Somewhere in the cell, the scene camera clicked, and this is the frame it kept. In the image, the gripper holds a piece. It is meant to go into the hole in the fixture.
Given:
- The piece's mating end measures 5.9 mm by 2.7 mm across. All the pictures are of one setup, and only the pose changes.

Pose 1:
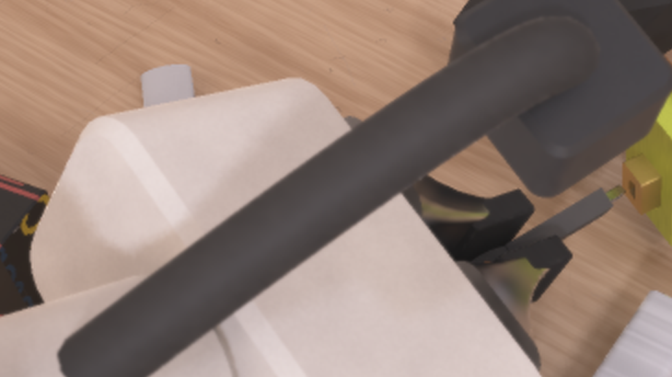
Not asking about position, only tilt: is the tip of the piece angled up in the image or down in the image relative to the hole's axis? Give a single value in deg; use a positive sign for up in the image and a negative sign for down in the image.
5
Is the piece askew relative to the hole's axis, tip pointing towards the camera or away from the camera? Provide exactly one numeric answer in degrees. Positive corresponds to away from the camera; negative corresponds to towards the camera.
7
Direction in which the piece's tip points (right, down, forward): [0.79, -0.46, 0.41]

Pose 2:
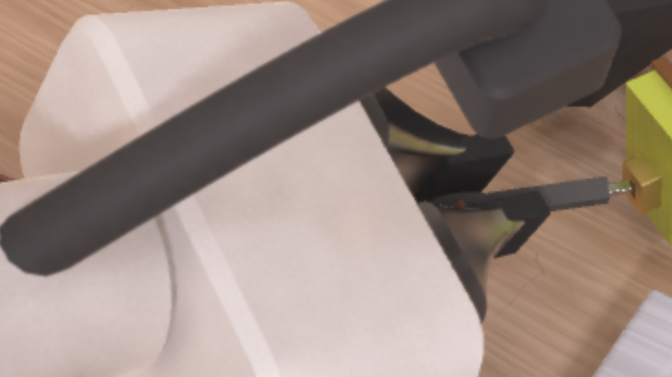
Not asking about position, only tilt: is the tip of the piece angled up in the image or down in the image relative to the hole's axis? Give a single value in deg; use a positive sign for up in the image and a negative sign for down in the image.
-17
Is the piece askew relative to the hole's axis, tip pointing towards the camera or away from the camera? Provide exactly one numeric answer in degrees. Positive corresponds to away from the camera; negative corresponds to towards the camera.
-12
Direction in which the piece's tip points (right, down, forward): [0.99, -0.14, 0.08]

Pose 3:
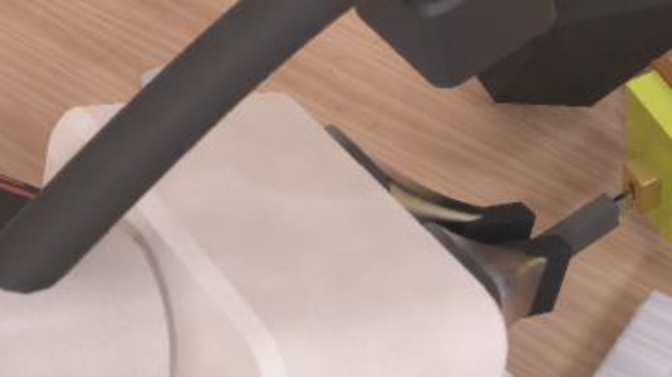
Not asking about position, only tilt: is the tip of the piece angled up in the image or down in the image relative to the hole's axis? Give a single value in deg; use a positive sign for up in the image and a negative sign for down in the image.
7
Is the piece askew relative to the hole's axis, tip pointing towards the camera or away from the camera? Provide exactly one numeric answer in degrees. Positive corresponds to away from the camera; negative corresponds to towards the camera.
4
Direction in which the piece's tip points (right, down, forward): [0.79, -0.50, 0.37]

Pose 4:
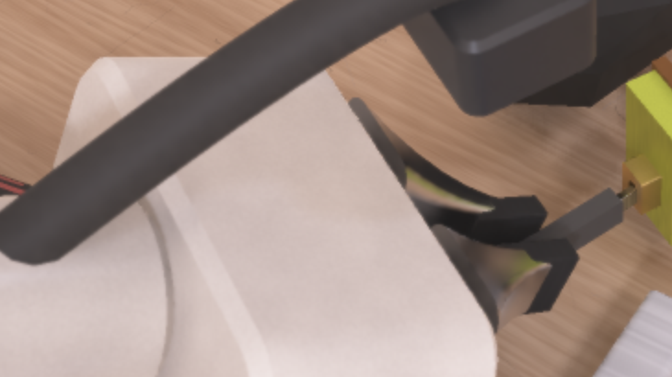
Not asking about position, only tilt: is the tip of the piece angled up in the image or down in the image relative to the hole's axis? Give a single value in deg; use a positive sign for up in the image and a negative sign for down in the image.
6
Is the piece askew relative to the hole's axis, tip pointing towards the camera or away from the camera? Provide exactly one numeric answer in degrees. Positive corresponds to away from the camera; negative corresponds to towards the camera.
4
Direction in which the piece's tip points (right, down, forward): [0.80, -0.48, 0.36]

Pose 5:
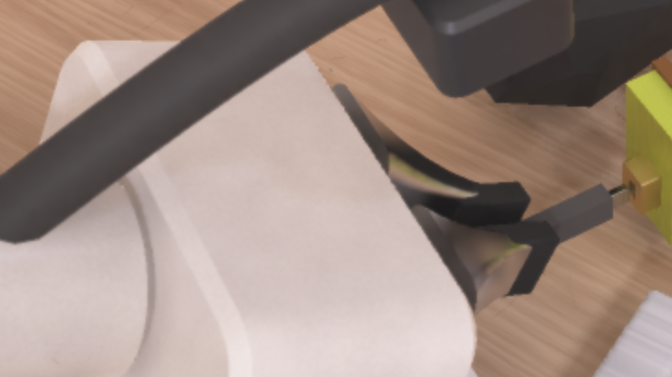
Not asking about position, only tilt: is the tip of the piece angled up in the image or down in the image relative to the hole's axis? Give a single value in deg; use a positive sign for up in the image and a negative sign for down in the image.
0
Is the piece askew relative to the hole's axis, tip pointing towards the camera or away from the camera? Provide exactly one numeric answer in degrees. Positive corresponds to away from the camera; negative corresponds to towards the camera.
0
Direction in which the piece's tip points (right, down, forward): [0.86, -0.40, 0.30]

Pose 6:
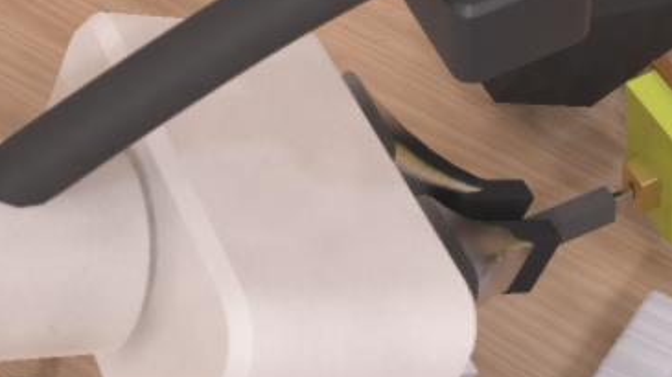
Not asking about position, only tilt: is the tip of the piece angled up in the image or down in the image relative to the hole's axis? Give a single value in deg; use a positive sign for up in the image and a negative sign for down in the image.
-3
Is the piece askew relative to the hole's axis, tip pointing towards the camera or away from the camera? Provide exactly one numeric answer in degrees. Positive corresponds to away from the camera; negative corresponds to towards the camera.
1
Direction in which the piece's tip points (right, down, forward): [0.88, -0.35, 0.32]

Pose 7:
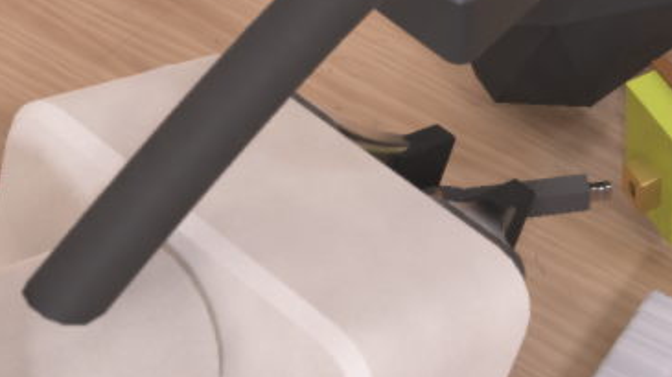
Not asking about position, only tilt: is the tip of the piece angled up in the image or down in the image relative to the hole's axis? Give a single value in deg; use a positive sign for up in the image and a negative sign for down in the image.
-18
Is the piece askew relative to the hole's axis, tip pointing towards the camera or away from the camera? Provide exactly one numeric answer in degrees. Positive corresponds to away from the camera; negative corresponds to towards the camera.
-12
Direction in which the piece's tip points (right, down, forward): [0.99, -0.12, 0.09]

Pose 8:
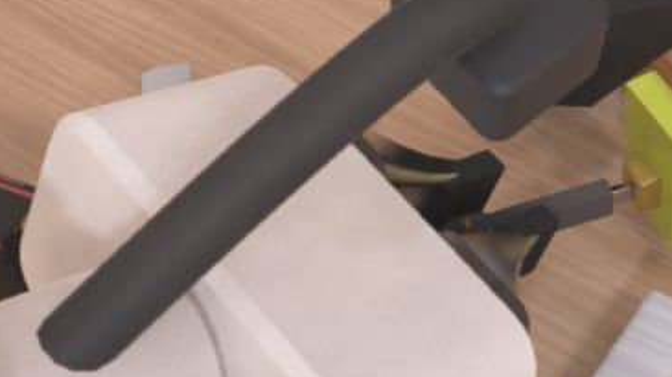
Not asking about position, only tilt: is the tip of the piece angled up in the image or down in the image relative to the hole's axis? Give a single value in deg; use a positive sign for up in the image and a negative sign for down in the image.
-8
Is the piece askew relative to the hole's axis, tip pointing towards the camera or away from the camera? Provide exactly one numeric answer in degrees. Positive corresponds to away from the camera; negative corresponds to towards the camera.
-7
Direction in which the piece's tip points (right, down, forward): [0.94, -0.28, 0.18]
